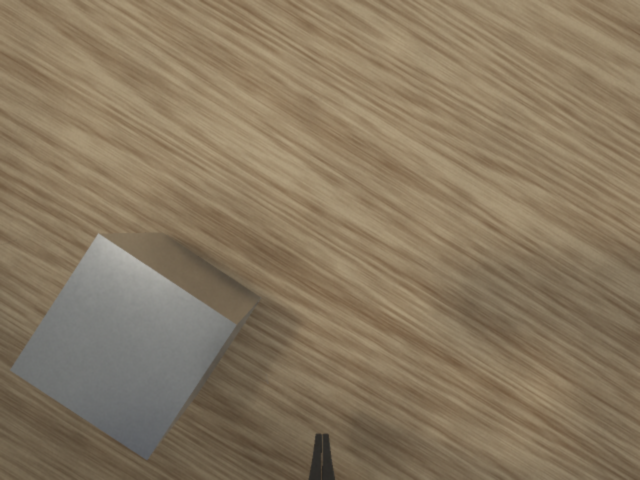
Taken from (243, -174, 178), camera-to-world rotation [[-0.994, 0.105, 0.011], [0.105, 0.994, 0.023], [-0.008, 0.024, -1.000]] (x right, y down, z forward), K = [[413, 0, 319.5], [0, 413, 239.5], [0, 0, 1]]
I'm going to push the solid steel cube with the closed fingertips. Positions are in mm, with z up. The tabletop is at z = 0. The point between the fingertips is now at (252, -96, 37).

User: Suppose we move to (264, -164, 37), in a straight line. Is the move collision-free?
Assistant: Yes
